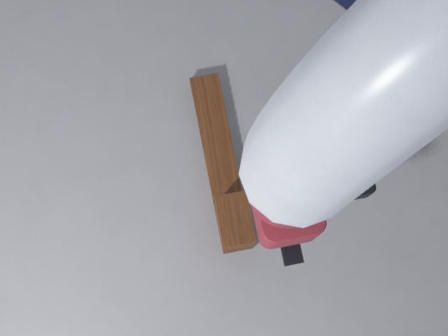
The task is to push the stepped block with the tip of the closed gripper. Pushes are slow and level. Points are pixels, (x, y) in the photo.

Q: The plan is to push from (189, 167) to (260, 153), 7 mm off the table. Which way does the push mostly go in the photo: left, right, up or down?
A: right

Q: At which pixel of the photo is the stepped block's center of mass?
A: (227, 193)

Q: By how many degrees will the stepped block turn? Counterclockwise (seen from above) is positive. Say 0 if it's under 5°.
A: -46
